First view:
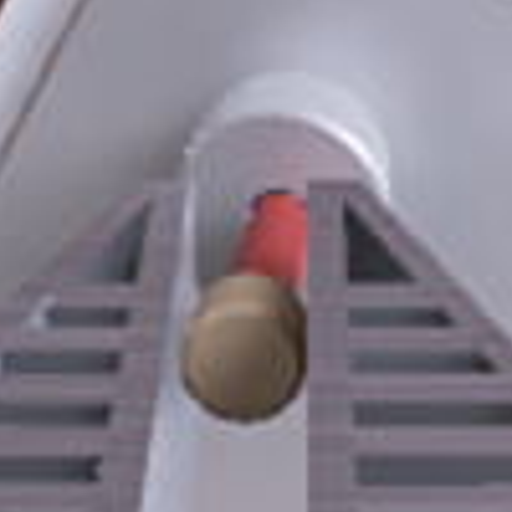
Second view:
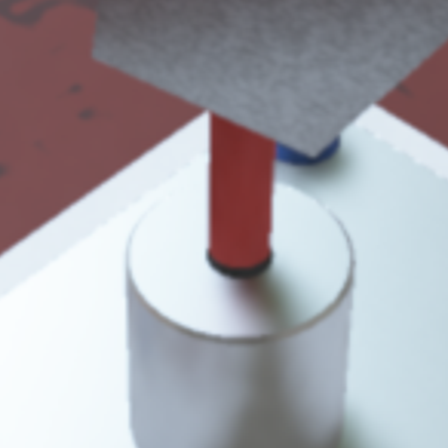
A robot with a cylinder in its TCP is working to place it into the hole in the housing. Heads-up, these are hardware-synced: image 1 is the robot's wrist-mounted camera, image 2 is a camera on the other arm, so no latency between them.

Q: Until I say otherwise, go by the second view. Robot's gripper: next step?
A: It's lined up and straight, so guide it straight in.
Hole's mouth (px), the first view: (278, 221)
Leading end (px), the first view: (277, 224)
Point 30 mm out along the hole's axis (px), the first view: (249, 350)
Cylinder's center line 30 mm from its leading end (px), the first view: (244, 357)
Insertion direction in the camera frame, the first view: [0.04, -0.29, 0.96]
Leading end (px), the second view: (239, 243)
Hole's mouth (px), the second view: (239, 254)
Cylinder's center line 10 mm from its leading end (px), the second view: (242, 139)
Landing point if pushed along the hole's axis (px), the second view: (239, 254)
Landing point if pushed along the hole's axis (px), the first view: (278, 220)
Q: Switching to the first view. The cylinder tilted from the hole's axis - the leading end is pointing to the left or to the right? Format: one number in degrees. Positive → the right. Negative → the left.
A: 0.4
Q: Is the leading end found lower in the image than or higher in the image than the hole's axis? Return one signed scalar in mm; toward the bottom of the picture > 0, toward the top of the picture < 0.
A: 0.0
